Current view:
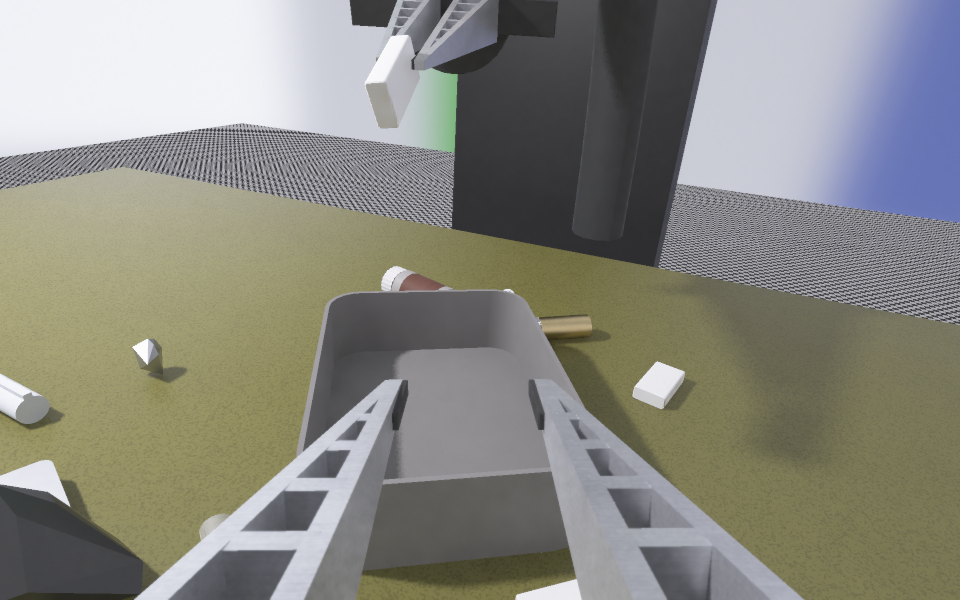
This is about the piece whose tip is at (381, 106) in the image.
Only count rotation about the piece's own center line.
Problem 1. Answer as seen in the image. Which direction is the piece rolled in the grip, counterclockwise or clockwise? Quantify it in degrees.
Counterclockwise, 8°
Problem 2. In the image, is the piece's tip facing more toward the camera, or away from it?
Toward
